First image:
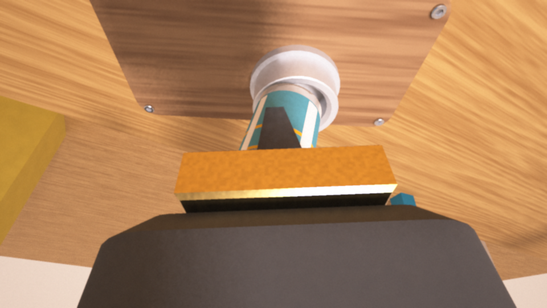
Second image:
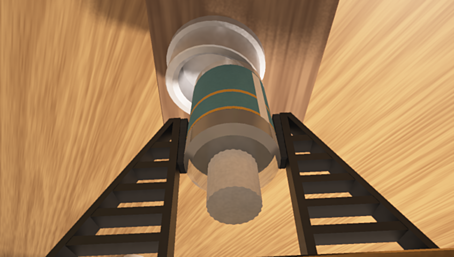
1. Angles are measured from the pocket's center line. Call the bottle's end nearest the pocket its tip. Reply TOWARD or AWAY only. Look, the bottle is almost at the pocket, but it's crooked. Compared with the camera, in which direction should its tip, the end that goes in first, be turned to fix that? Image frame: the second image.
TOWARD
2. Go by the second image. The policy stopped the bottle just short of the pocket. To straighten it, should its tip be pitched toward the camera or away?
Its tip should be pitched toward the camera.
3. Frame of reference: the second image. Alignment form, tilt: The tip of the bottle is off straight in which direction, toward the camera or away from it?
The tip is off straight by 12° away from the camera.
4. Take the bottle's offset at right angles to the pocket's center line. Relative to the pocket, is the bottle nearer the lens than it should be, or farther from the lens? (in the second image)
Nearer
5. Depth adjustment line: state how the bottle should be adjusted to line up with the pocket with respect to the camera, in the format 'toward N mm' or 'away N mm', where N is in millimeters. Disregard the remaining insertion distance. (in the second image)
away 3.1 mm
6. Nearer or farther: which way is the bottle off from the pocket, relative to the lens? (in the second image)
Nearer
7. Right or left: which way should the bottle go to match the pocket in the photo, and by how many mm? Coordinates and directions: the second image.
Left, 5.9 mm
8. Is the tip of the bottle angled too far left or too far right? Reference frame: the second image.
Too far left
